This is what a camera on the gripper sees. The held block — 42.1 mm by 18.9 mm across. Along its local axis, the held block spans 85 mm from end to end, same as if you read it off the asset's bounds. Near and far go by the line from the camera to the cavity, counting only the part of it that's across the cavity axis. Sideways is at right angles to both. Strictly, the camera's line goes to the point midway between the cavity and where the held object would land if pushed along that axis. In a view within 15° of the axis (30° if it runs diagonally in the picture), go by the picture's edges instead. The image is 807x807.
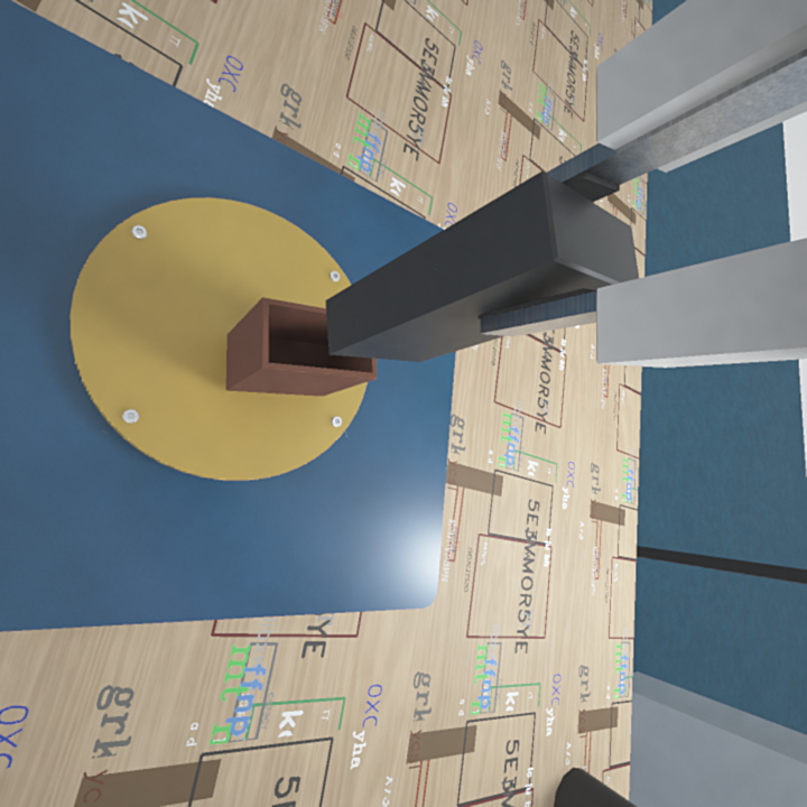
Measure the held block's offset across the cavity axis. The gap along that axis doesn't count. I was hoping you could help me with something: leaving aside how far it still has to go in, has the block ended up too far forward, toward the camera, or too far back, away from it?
back

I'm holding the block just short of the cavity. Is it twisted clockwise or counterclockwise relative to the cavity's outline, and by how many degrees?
Counterclockwise, 3 degrees.

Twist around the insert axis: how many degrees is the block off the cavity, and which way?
3°, counterclockwise

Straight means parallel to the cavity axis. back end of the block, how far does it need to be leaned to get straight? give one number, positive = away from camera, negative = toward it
-6°

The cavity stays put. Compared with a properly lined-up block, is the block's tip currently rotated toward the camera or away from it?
The tip is rotated 6° toward the camera.

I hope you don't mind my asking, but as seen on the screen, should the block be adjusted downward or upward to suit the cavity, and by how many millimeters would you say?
Upward, 7 mm
